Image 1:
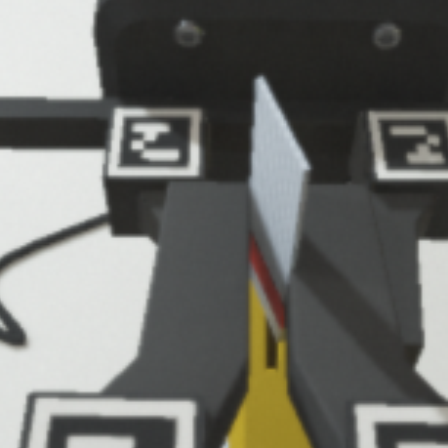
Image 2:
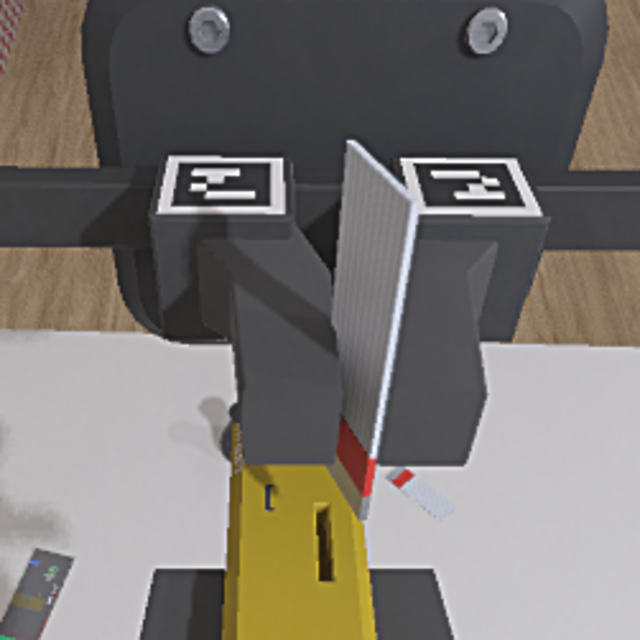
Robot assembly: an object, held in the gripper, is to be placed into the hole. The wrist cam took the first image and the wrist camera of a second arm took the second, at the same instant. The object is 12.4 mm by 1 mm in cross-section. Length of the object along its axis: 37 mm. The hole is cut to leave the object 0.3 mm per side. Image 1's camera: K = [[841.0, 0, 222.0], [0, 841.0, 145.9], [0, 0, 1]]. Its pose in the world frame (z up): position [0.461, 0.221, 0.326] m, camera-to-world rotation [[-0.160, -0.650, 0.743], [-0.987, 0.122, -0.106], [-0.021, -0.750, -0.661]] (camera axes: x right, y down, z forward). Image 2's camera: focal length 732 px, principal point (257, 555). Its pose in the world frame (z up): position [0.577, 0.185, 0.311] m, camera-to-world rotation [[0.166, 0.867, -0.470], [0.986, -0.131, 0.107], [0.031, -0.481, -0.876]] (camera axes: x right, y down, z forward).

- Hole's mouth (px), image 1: (272, 325)
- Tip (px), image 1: (264, 301)
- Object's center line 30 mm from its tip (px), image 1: (277, 165)
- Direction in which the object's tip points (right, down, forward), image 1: [-0.01, 0.62, 0.79]
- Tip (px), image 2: (341, 485)
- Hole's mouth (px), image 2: (323, 540)
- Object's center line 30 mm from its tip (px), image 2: (371, 250)
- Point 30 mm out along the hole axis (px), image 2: (344, 344)
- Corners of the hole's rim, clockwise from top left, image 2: (315, 504), (327, 504), (332, 580), (319, 580)
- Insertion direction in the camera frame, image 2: [0.00, 0.63, 0.78]
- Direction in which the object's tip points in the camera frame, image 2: [0.00, 0.63, 0.78]
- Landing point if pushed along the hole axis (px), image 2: (335, 534)
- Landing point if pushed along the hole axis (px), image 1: (261, 332)
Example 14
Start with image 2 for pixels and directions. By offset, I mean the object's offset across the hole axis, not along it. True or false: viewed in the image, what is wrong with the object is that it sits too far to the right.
True
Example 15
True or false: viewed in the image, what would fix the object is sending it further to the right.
False
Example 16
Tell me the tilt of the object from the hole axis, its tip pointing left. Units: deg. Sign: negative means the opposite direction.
0
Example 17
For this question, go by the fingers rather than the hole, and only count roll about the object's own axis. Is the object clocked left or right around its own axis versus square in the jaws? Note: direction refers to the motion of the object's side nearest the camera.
Right
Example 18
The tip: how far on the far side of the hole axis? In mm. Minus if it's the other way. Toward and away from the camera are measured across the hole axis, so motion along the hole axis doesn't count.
1
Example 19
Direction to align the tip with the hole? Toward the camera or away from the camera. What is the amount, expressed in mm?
Toward, 1 mm
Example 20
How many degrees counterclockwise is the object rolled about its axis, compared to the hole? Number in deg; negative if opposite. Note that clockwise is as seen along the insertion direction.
21
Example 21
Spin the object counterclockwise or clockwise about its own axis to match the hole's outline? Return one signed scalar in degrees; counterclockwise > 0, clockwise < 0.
-21
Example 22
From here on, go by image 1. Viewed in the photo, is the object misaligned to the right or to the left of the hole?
Left
